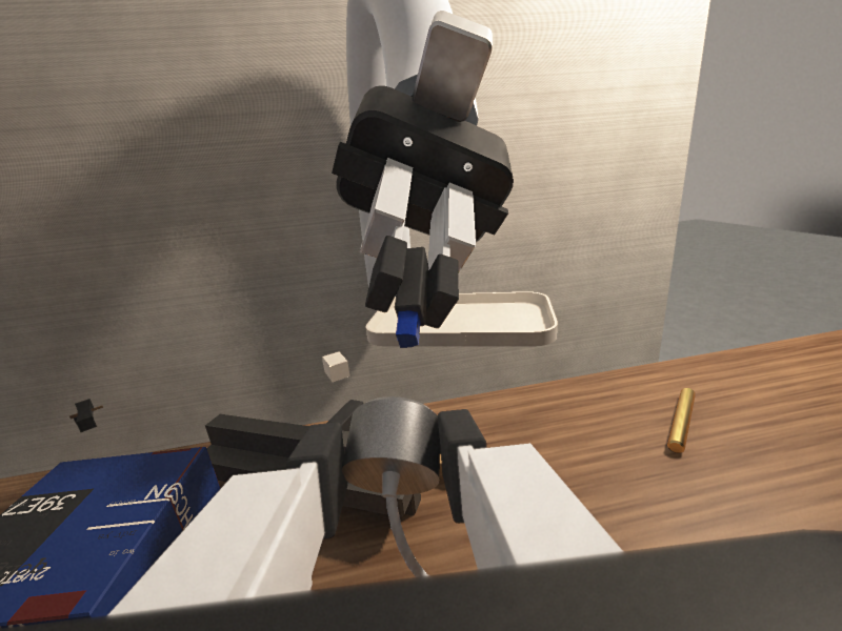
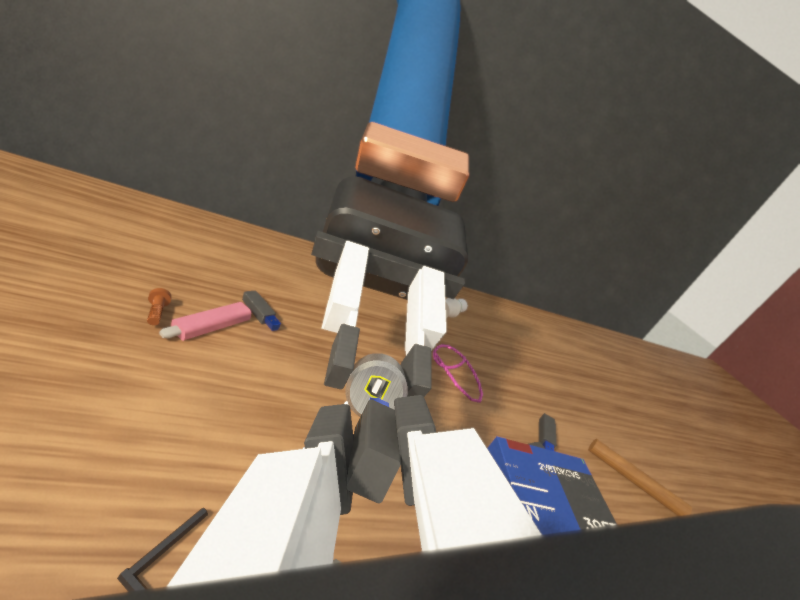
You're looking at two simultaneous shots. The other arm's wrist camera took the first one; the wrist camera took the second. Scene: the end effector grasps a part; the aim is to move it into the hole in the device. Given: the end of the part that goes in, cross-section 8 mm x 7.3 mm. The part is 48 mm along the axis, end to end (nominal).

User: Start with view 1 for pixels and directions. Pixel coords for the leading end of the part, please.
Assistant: (407, 341)
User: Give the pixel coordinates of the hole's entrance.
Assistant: (398, 412)
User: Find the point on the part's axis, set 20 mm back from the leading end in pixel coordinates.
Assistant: (411, 302)
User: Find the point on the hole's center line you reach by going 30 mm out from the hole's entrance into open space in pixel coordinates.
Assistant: (407, 339)
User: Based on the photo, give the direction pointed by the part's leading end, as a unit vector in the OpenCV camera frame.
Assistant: [-0.06, 0.73, -0.68]
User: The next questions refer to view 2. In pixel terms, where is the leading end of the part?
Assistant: (375, 408)
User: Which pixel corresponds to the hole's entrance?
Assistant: (377, 386)
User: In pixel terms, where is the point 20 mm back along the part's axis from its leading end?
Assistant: (374, 429)
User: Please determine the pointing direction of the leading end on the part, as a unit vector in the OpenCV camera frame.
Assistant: [-0.06, -0.05, 1.00]
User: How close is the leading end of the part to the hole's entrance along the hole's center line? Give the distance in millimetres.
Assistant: 29.0 mm
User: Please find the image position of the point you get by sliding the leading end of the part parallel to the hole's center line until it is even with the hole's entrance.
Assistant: (376, 386)
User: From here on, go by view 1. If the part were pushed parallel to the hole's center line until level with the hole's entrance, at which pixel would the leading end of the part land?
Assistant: (399, 412)
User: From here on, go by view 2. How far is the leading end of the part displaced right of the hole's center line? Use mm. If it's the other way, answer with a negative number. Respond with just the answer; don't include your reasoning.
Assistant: -0.2
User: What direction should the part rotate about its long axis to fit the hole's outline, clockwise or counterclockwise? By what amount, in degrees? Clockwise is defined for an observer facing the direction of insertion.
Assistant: 0.0 degrees
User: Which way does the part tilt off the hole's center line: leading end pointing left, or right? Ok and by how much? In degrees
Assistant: 0.4 degrees left
